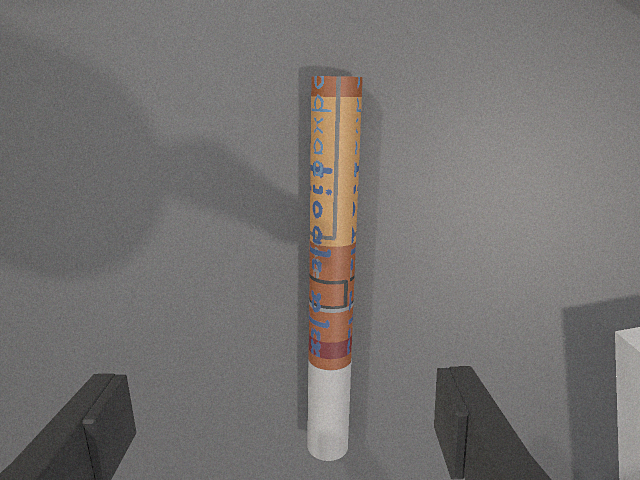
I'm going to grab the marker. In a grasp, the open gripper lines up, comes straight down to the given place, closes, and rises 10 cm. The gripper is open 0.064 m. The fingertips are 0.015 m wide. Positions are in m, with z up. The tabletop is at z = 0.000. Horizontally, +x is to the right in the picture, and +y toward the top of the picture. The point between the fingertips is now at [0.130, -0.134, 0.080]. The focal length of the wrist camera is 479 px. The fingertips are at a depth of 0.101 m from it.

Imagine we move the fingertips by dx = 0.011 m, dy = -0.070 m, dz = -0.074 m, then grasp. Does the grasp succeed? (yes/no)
yes

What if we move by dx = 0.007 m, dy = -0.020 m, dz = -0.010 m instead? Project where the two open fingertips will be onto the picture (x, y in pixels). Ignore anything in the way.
[185, 446] and [446, 442]

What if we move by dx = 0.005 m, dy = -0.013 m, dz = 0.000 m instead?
[161, 453] and [452, 447]
